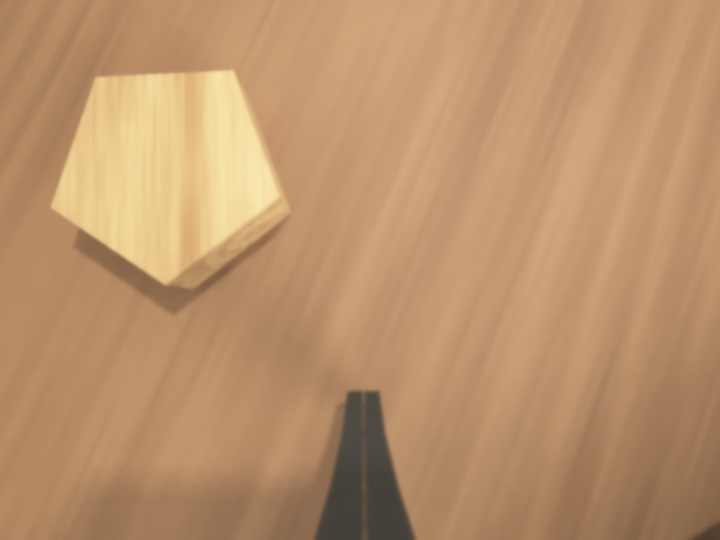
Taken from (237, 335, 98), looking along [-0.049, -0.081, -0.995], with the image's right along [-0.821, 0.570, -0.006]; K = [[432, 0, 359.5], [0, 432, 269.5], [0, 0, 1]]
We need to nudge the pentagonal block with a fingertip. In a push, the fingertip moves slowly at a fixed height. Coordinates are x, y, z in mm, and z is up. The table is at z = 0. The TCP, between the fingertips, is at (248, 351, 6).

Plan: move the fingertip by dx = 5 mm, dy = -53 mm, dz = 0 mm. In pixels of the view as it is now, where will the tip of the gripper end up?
(207, 214)

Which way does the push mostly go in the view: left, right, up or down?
up

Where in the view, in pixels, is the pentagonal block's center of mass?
(179, 176)

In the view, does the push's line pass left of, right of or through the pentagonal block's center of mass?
Through it

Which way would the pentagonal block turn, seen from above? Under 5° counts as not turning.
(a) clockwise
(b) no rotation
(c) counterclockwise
b

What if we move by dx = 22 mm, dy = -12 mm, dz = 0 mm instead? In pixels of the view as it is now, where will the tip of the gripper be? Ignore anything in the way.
(242, 420)
